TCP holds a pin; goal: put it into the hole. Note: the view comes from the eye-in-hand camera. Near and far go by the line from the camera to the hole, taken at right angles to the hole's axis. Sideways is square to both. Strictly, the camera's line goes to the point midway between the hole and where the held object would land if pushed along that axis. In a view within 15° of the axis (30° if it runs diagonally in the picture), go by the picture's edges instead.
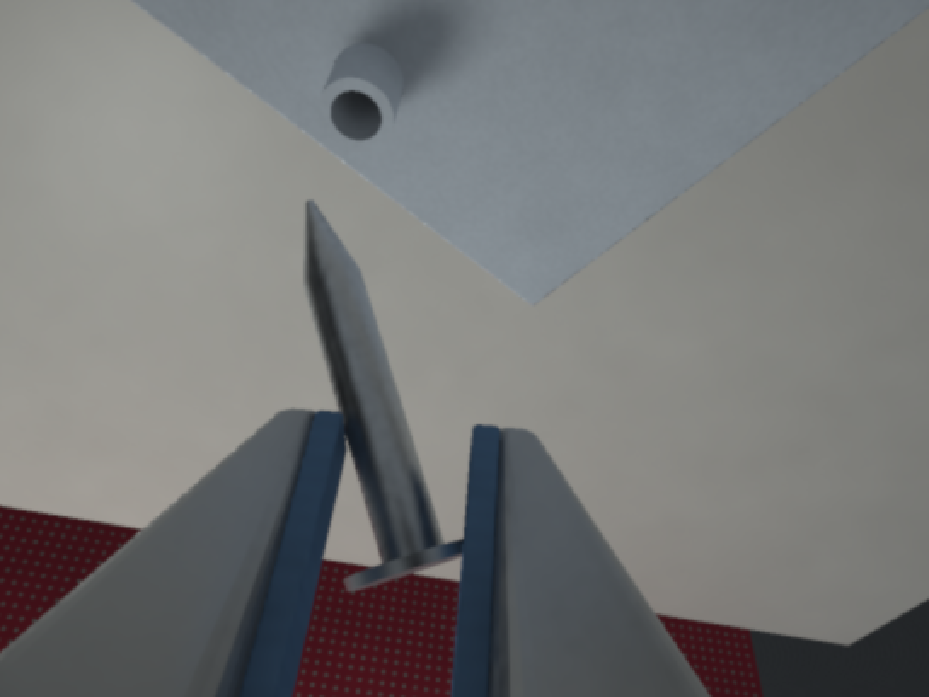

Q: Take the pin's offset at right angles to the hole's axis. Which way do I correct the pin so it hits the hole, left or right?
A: right
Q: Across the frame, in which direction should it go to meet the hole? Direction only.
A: right
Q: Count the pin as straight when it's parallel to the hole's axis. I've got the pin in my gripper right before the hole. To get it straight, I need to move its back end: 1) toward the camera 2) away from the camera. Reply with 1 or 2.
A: 1
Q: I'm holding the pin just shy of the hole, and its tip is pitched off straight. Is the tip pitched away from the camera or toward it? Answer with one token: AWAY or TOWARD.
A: TOWARD
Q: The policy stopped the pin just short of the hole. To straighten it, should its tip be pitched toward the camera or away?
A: Its tip should be pitched away from the camera.
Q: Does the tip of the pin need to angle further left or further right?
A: Further right
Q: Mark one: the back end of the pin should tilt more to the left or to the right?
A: left
